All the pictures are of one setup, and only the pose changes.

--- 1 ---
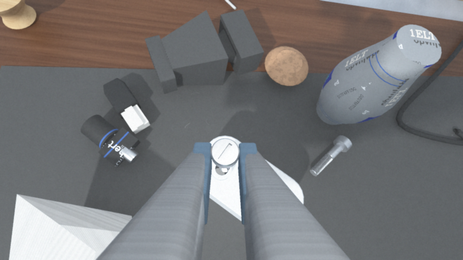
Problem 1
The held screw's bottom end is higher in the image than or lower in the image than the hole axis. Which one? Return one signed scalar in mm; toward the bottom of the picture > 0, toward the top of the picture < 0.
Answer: -0.5

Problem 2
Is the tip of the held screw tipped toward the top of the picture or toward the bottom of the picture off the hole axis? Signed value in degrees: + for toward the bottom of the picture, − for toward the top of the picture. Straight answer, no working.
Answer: -0.3
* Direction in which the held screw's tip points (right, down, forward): [-0.01, 0.31, 0.95]

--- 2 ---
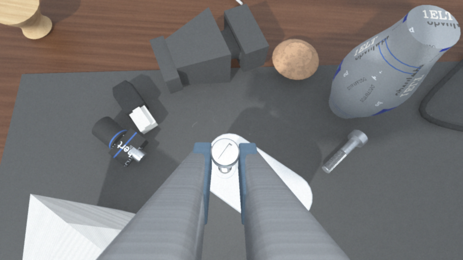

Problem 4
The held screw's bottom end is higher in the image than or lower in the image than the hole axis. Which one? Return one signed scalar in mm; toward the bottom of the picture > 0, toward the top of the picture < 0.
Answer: 0.0

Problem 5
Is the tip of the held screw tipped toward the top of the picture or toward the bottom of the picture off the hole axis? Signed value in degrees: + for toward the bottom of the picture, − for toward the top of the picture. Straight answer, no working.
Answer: 0.0
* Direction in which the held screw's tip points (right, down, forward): [-0.01, 0.31, 0.95]

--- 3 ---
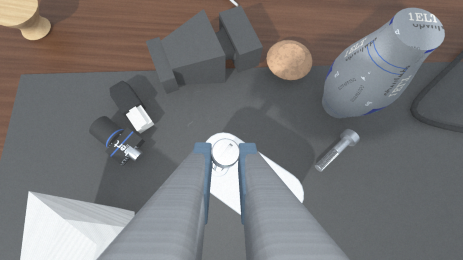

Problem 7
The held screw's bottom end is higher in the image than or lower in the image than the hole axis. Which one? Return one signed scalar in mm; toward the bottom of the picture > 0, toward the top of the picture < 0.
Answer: 1.3

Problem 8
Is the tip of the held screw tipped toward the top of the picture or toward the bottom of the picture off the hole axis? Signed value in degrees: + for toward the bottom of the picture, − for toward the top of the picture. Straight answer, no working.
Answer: -0.5
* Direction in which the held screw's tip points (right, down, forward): [-0.12, 0.30, 0.95]

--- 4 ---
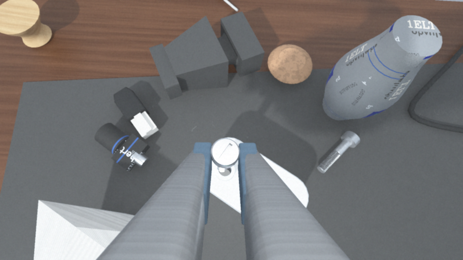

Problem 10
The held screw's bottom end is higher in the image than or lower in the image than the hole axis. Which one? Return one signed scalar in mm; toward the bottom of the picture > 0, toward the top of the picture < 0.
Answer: -0.5

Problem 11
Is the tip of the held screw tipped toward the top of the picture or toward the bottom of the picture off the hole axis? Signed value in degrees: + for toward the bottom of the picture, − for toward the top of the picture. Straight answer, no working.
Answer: 0.0
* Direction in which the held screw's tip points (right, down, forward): [-0.06, 0.31, 0.95]
